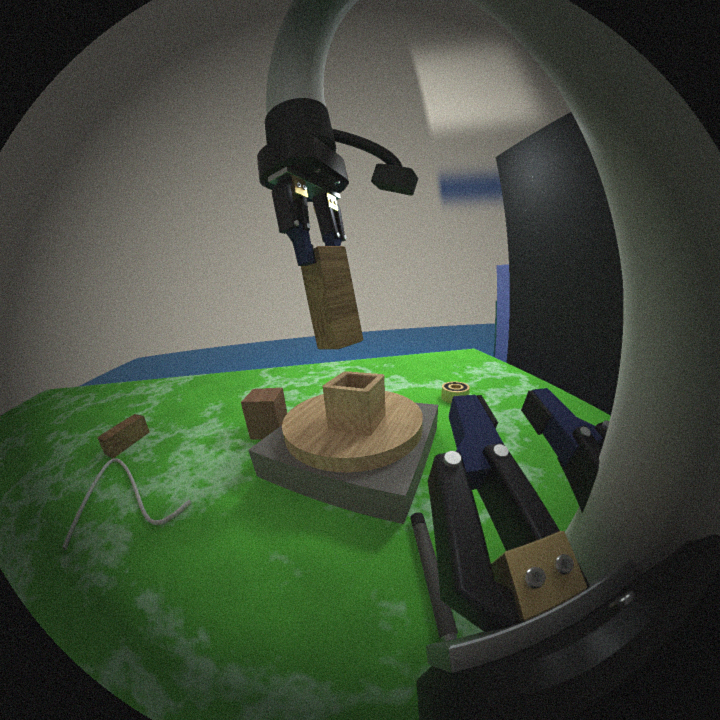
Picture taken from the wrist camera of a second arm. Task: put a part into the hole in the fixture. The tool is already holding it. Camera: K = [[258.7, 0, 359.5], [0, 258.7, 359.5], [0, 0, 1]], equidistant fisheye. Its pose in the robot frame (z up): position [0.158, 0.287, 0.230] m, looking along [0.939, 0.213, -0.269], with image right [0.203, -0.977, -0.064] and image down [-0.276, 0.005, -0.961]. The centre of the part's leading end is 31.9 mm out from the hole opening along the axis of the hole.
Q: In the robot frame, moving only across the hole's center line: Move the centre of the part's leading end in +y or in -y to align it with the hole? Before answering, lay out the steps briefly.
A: Move right ≈ 9.9 mm, along [0.27, -0.96, 0.00]
Move away from the camera ≈ -5.4 mm, along [0.96, 0.27, 0.00]
y: 9.9 × -0.96 + -5.4 × 0.27 = -11.0 mm
Final answer: -y

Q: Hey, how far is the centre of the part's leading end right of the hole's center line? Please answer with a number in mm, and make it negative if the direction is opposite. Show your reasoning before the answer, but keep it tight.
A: Tip at (340, 345), hole at (354, 380)
Gap along the axis ≈ 31.9 mm
Pushed straight in, it lands at (343, 379)
Its miss has a component of 10.8 px left
Scale that way ≈ 1.09 px/mm
Offset = 10.8 / 1.09 = 9.9 mm
Final answer: -9.9

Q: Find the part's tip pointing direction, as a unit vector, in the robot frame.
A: [-0.03, -0.13, -0.99]

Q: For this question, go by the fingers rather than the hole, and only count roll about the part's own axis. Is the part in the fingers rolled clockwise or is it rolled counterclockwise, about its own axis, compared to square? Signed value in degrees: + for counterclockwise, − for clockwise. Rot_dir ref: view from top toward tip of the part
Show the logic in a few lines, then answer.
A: Across its tip, its midline runs from (328, 349) to (351, 341)
Square in the fingers, that would run from (333, 349) to (347, 342)
So it's rolled about 21° clockwise
Final answer: -21

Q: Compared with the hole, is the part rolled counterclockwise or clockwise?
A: Clockwise

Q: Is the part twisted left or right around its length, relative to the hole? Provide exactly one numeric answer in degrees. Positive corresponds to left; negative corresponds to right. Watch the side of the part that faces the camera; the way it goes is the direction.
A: 21

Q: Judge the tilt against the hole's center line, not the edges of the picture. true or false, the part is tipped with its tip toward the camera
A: true

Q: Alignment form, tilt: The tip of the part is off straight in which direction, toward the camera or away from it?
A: The tip is off straight by 4° toward the camera.

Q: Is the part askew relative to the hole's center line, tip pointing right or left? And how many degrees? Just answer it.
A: Right, 7°
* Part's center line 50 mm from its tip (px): (329, 290)
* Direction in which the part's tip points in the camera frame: [0.19, 0.96, 0.21]
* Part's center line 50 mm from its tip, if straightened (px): (336, 289)
